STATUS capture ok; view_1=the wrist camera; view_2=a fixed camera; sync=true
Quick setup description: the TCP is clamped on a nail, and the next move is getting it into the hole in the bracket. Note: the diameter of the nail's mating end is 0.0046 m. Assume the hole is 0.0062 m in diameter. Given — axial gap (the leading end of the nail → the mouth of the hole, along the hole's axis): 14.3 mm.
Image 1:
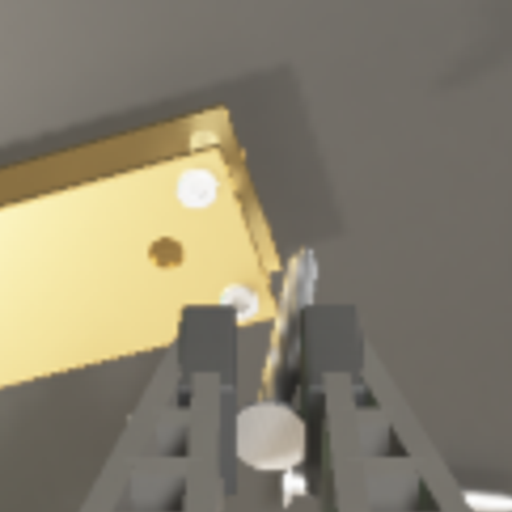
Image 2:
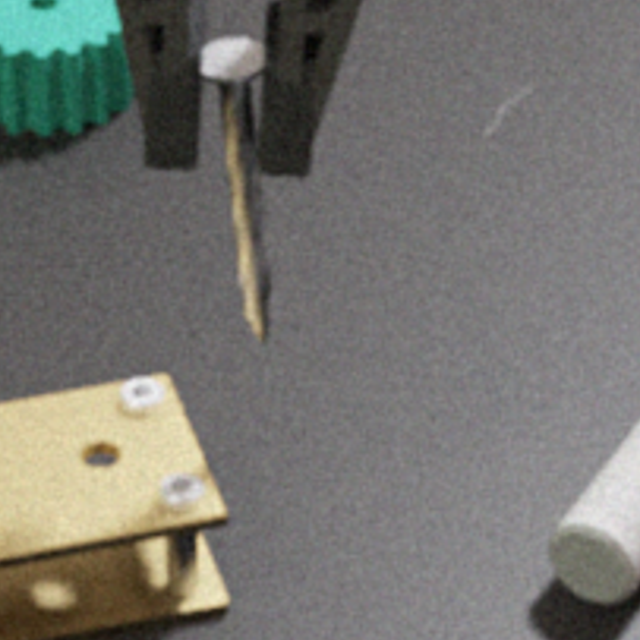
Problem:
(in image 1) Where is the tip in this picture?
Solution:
(306, 248)
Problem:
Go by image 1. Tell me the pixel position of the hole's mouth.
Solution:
(166, 253)
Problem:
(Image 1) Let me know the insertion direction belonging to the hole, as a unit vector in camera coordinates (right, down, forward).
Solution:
[0.05, -0.49, 0.87]
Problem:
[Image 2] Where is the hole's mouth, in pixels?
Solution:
(100, 455)
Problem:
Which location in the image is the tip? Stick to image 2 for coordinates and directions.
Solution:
(262, 342)
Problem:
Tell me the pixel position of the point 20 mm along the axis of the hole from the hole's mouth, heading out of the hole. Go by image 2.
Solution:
(97, 348)
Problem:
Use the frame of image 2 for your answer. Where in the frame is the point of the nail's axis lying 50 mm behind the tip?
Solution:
(231, 59)
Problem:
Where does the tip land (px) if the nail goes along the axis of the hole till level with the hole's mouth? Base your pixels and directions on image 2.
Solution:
(262, 418)
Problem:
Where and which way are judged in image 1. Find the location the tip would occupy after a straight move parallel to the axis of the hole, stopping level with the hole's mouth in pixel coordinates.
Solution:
(307, 206)
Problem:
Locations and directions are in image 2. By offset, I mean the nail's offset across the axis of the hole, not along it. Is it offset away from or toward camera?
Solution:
Away
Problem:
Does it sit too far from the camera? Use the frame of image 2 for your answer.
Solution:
Yes.
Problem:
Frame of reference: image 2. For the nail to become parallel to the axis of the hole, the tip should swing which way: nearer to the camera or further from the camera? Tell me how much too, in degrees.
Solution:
0°
